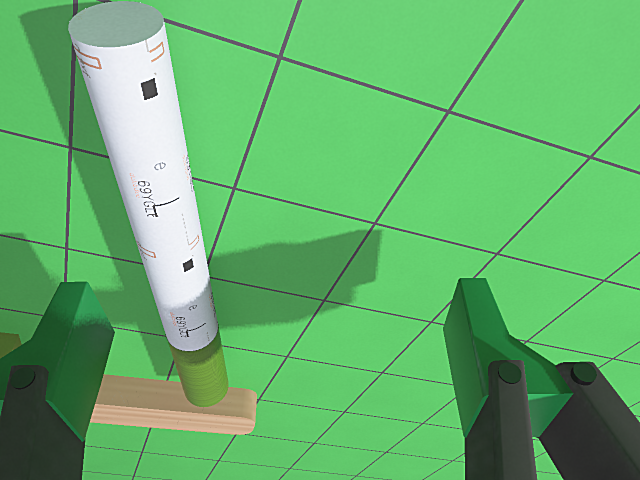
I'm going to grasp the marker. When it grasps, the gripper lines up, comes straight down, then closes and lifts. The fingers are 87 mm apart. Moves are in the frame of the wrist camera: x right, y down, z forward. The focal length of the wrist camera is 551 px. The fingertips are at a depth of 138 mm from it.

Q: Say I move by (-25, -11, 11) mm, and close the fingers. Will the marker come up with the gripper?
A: Yes

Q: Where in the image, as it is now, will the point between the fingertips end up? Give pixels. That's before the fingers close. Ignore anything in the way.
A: (186, 261)

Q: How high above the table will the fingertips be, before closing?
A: 7 mm
